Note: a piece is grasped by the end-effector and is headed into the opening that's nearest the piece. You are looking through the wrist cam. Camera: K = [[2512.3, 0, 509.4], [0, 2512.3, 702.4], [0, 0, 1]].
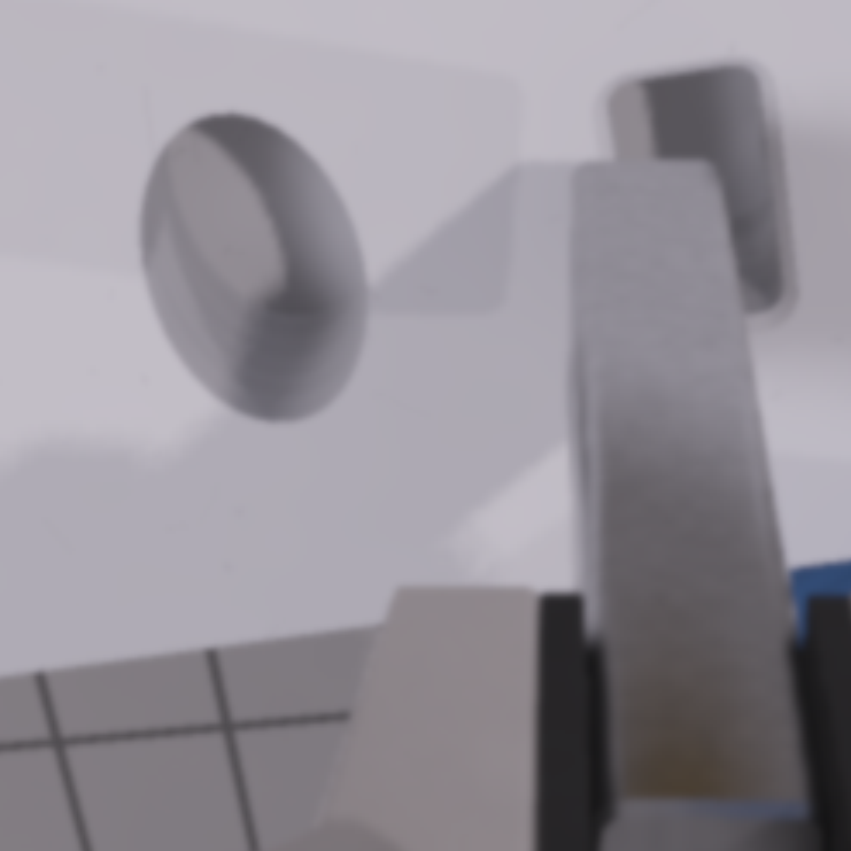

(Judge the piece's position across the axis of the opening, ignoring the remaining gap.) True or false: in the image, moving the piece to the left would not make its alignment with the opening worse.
False
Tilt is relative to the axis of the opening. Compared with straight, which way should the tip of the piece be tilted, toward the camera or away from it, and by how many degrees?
Toward the camera, 3.5°
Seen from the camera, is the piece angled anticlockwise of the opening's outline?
No
